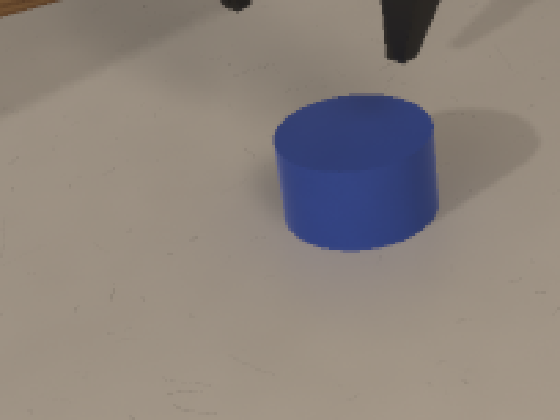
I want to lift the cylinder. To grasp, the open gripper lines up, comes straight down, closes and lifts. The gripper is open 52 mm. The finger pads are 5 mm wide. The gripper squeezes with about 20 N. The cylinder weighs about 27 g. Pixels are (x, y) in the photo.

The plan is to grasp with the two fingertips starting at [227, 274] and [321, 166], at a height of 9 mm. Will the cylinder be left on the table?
Yes
